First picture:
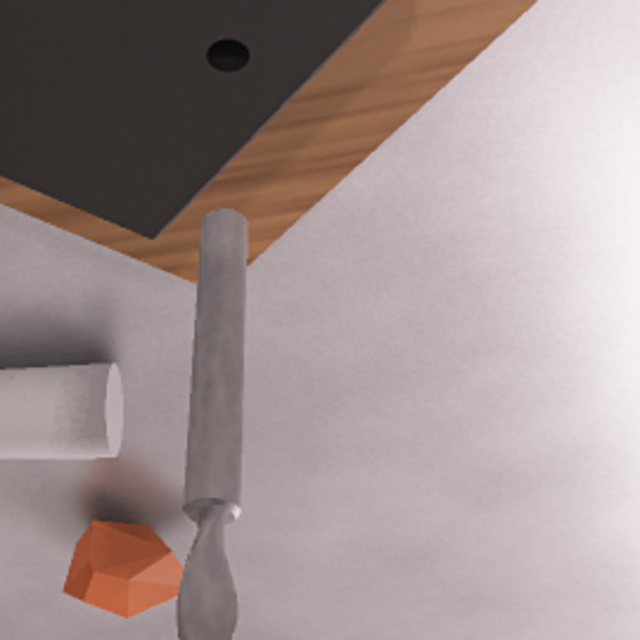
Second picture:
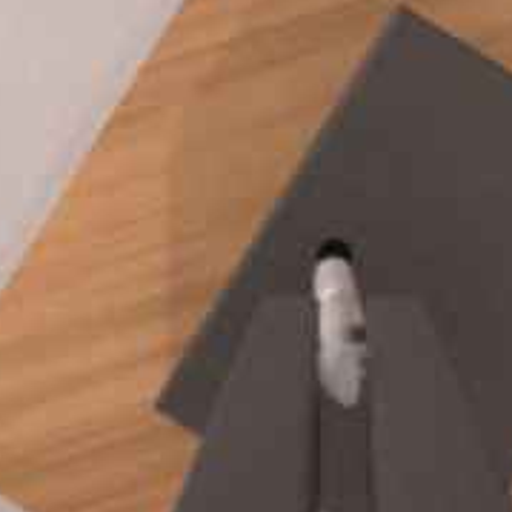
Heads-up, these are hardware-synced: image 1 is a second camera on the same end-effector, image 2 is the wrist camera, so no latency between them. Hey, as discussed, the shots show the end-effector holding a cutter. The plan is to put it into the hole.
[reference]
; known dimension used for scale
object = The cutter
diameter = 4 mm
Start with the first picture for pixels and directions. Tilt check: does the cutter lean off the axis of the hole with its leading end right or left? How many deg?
1.0° right

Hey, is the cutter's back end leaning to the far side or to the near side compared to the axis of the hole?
far side

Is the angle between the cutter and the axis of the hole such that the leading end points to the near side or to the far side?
near side

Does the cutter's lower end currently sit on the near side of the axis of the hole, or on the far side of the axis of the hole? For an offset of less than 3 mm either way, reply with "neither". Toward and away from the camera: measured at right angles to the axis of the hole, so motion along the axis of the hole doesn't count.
neither

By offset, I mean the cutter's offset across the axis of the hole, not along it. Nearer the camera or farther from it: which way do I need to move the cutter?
Nearer the camera.
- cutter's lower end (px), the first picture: (224, 220)
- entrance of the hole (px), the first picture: (228, 55)
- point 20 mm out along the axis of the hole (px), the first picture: (224, 206)
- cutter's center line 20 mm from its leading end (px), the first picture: (215, 436)
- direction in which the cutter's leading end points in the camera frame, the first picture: [0.04, -0.70, 0.71]
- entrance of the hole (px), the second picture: (334, 256)
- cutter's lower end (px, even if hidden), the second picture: (334, 277)
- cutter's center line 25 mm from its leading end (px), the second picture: (337, 309)
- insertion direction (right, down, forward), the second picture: [0.00, 0.06, 1.00]
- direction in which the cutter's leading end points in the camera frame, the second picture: [-0.02, 0.09, 1.00]
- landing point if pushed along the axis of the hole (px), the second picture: (334, 250)
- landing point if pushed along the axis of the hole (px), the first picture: (228, 61)
